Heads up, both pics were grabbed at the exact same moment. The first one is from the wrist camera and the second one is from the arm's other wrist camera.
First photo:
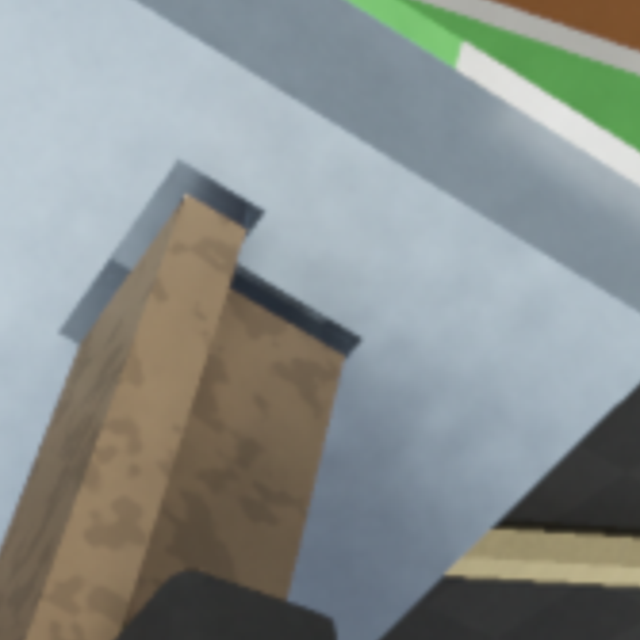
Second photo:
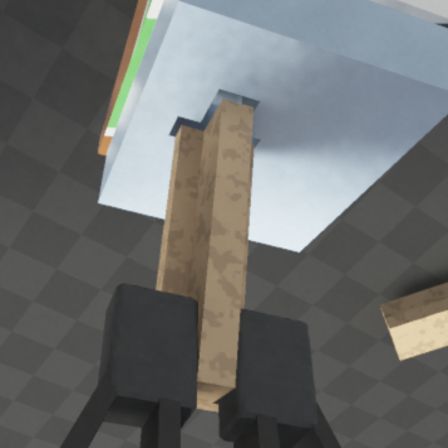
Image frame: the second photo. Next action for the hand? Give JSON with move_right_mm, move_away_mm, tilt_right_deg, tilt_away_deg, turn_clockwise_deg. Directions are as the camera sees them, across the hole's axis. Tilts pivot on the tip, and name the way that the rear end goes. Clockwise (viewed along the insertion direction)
{"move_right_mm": -0.1, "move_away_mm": 0.4, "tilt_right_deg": 0, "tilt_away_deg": 0, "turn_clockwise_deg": 0}
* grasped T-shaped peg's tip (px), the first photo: (226, 329)
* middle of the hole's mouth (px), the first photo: (224, 313)
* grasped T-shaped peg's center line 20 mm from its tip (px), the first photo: (155, 561)
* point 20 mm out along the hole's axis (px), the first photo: (153, 542)
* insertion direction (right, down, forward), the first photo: [0.22, -0.68, 0.70]
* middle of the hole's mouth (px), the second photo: (223, 122)
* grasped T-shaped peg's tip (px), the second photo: (224, 126)
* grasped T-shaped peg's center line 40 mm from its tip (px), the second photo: (202, 366)
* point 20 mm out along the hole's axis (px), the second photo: (213, 230)
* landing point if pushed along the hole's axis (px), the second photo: (224, 120)
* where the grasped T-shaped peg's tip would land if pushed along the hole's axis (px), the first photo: (230, 317)
